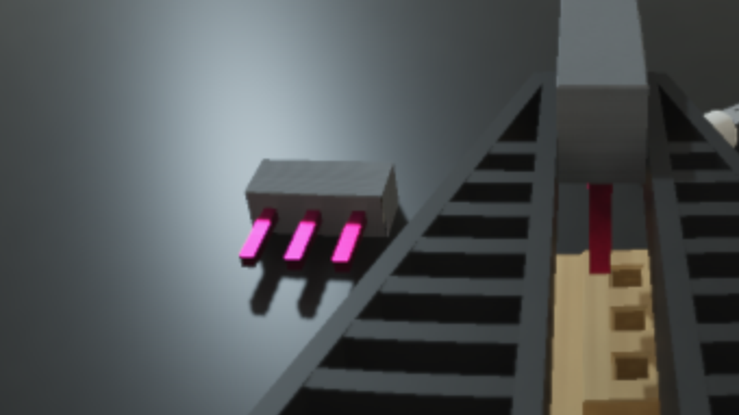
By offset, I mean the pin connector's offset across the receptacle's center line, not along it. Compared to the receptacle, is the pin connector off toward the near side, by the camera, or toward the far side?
Toward the far side, 11.7 mm.
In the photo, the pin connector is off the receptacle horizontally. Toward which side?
The left side
